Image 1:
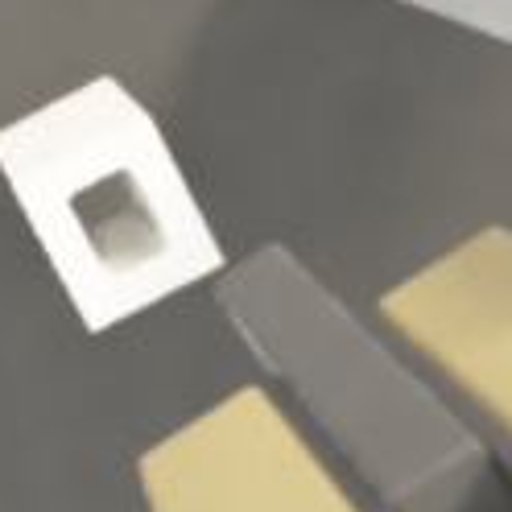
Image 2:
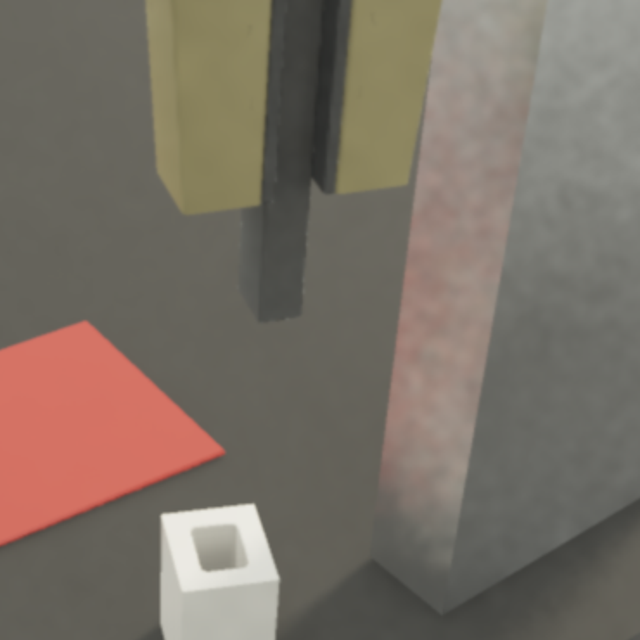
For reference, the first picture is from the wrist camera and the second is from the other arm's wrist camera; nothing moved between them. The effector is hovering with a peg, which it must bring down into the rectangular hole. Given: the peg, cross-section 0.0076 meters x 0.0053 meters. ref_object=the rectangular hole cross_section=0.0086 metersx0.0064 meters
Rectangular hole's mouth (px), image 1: [118, 223]
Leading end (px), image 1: [271, 306]
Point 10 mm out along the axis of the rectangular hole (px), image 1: [139, 250]
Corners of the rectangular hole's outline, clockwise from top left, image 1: [62, 197], [129, 162], [175, 248], [108, 283]
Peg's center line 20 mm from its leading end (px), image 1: [354, 397]
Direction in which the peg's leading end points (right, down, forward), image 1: [0.01, -0.19, 0.98]
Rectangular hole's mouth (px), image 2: [219, 546]
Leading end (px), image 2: [269, 303]
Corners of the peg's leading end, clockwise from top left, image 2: [236, 289], [279, 282], [302, 318], [258, 325]
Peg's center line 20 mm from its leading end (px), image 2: [278, 146]
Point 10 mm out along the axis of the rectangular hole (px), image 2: [221, 487]
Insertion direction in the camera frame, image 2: [-0.05, 0.76, 0.65]
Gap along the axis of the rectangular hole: 36.7 mm
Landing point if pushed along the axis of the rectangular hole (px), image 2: [255, 540]
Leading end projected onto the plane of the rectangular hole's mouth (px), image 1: [168, 192]
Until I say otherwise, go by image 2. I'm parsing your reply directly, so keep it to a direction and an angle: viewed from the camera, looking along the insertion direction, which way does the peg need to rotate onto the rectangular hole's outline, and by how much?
clockwise 7°
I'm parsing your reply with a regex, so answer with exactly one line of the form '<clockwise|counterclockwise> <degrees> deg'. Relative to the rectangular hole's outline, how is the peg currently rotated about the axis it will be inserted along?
counterclockwise 7 deg
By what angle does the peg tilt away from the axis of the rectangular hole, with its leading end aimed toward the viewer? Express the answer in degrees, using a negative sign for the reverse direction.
0
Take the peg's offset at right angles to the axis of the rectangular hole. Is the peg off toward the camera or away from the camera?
away from the camera
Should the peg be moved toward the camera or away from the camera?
toward the camera
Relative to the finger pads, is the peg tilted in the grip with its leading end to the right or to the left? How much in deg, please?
0°
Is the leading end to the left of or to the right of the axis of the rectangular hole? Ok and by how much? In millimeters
Right, 4.6 mm
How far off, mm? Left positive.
-4.6 mm
